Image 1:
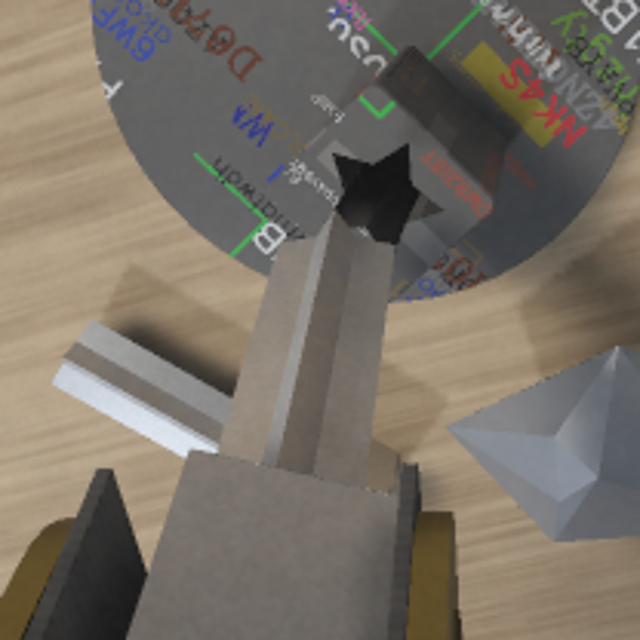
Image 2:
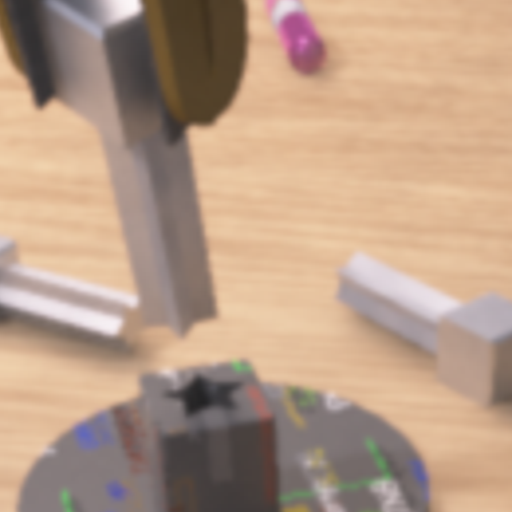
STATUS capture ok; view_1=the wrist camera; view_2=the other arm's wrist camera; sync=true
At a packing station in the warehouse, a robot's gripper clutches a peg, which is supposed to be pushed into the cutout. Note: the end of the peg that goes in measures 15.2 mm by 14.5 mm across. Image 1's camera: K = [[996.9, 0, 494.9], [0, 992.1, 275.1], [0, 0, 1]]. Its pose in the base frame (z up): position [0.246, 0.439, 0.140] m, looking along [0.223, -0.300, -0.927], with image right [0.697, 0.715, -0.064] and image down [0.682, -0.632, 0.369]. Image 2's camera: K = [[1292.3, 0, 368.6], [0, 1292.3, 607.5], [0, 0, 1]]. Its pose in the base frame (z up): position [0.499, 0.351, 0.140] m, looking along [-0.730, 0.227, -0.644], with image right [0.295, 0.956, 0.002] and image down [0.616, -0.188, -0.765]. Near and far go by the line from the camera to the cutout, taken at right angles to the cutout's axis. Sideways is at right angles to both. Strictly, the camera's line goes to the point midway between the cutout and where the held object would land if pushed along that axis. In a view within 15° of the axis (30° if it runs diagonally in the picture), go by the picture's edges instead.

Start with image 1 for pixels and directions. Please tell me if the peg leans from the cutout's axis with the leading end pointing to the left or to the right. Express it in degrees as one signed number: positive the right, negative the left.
-11
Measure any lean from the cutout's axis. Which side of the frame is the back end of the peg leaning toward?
Right
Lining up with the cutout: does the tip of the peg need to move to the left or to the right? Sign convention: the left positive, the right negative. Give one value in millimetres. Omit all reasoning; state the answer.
-0.7
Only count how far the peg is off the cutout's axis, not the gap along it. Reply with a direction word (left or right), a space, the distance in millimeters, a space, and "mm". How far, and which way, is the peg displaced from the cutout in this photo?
left 0.7 mm
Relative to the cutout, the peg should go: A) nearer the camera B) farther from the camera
A
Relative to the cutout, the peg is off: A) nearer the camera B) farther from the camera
B
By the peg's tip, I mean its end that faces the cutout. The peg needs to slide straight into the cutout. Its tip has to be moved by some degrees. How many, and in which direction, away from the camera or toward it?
9 degrees, away from the camera.
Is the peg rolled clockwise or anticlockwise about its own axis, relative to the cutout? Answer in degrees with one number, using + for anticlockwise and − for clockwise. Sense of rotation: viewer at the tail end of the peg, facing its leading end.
25
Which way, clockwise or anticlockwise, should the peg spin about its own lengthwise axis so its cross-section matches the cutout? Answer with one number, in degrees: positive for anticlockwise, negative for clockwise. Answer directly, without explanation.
-25
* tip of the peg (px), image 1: [338, 259]
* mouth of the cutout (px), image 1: [380, 198]
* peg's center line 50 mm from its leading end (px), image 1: [276, 562]
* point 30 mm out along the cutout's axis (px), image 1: [338, 271]
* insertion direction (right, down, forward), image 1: [0.06, -0.37, 0.93]
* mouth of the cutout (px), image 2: [205, 394]
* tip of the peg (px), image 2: [181, 313]
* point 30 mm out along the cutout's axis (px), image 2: [193, 262]
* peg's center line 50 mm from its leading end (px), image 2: [136, 89]
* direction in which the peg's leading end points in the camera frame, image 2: [0.04, 0.59, 0.81]
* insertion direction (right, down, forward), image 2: [0.00, 0.76, 0.64]
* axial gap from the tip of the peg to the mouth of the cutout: 19.5 mm
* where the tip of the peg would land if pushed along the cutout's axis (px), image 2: [189, 397]
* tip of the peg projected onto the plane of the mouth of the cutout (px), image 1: [365, 214]
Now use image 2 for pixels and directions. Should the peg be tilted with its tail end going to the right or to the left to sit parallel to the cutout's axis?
right
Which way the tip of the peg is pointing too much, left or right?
It points too much to the right.
